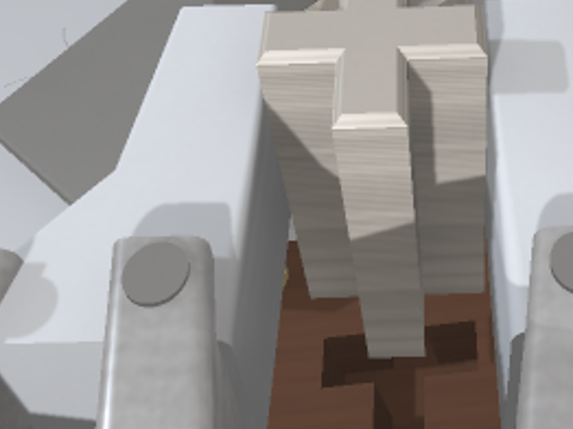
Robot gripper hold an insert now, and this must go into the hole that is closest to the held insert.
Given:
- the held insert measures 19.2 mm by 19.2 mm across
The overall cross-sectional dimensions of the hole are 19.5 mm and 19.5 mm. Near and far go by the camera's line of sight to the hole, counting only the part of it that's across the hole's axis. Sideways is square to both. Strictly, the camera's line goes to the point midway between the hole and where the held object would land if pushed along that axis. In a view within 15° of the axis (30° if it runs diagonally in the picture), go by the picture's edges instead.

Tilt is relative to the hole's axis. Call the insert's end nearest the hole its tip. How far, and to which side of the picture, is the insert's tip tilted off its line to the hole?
8° to the left
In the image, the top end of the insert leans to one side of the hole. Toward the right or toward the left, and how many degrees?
Toward the right, 8°
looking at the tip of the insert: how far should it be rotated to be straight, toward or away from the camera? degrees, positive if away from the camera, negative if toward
-6°
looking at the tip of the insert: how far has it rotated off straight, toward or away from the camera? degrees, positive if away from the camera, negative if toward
+6°
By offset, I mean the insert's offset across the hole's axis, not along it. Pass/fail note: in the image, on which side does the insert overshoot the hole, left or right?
Right
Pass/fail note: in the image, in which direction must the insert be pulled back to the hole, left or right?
Left
